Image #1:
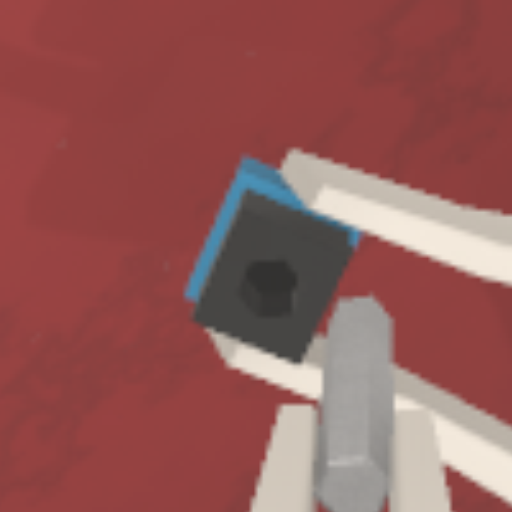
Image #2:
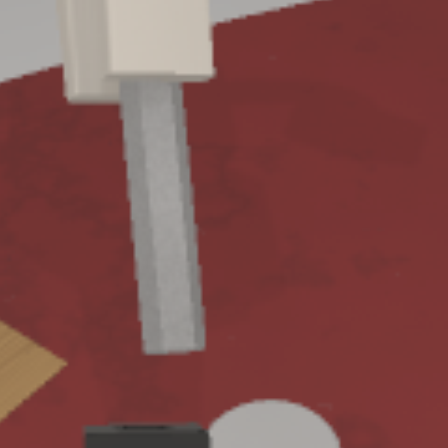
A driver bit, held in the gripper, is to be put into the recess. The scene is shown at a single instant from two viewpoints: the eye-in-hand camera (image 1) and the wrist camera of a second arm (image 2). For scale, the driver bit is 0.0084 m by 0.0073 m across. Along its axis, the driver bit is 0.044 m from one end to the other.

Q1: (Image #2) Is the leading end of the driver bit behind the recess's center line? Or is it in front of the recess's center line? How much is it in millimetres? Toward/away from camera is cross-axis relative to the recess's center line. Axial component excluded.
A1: 11 mm in front

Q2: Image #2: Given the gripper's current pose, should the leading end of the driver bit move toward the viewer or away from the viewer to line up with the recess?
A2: away

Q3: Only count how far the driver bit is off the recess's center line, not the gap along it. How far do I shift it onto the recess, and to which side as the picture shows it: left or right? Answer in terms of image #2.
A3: 5 mm to the left

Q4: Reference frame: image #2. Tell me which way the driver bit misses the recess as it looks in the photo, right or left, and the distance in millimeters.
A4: Right, 5 millimeters

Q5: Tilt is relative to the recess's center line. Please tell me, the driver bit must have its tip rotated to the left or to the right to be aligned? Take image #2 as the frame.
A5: To the left.

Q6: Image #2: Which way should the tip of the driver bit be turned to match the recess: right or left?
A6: Left

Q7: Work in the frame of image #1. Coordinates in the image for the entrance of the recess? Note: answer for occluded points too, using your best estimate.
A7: [270, 289]

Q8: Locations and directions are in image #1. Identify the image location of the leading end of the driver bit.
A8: [359, 322]

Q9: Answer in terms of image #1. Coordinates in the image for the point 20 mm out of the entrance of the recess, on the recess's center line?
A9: [263, 340]

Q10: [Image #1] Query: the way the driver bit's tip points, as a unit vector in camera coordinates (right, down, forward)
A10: [-0.01, -0.47, 0.88]

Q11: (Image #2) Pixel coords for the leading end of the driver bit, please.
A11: [175, 352]

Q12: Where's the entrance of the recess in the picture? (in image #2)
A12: [143, 427]

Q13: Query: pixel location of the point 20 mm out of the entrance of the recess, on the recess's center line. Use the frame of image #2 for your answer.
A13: [140, 287]

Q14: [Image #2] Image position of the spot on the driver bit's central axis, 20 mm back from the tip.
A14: [161, 203]

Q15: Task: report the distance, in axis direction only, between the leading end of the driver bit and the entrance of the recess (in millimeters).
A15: 11

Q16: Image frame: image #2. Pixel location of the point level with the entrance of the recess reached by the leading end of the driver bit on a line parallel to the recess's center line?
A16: [176, 432]

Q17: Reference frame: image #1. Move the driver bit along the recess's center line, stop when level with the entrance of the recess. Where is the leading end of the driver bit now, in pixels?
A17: [358, 296]
